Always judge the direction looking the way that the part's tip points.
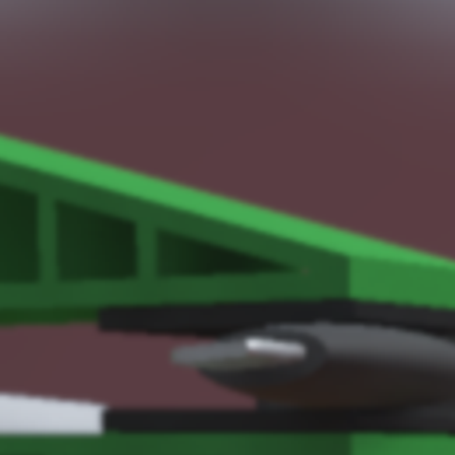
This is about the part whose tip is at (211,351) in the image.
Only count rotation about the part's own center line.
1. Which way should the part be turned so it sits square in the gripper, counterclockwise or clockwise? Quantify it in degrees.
Counterclockwise, 6 degrees

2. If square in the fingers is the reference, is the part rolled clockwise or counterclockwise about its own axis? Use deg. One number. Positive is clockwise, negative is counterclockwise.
6
